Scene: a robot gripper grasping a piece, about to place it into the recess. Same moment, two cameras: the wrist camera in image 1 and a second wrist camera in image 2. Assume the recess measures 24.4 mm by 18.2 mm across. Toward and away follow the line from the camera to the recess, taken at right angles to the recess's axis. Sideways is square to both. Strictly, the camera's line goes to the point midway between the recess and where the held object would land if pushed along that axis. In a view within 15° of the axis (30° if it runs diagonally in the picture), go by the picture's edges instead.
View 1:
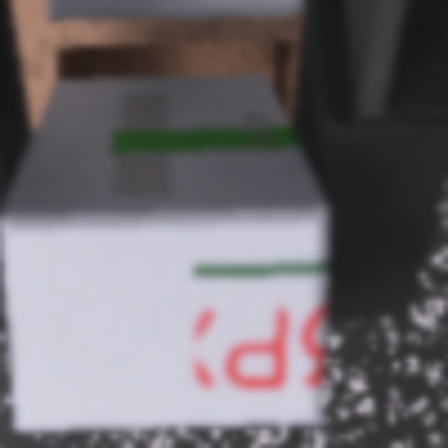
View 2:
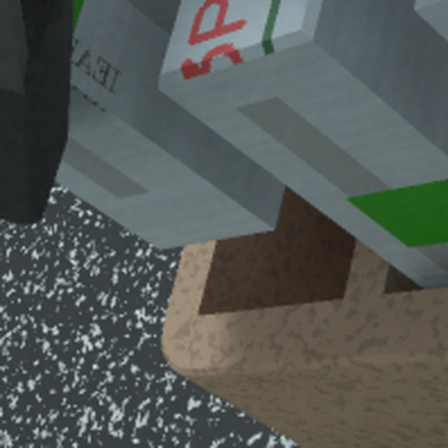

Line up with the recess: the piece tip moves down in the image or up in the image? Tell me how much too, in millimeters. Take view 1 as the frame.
0.4 mm up
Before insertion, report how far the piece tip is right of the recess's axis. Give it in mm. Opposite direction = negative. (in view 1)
-1.3
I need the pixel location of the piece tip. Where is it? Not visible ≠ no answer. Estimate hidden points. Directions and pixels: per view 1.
(162, 150)
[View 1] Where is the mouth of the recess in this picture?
(174, 132)
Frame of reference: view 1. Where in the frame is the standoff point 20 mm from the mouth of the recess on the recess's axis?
(177, 174)
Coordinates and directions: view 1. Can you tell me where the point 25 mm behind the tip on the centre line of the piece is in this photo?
(163, 211)
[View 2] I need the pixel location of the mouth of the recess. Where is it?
(292, 196)
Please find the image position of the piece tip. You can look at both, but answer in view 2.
(243, 148)
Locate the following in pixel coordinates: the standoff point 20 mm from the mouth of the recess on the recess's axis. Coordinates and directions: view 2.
(155, 93)
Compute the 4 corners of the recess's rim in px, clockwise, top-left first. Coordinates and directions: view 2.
(250, 110), (392, 72), (343, 299), (197, 316)
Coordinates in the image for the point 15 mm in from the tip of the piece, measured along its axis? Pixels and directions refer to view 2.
(137, 67)
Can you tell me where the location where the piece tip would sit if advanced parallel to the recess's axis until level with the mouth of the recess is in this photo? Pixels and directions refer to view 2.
(293, 185)
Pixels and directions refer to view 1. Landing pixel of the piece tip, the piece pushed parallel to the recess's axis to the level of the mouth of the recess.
(161, 136)
